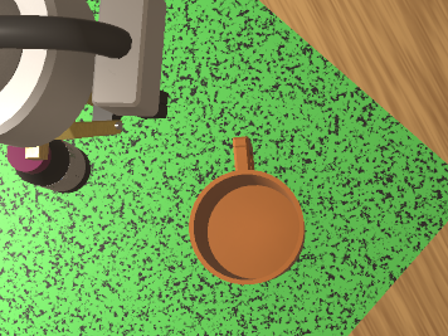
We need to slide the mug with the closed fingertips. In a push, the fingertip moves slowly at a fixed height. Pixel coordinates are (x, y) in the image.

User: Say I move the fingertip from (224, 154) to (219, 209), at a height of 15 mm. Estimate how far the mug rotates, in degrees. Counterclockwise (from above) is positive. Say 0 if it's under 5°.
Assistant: 22
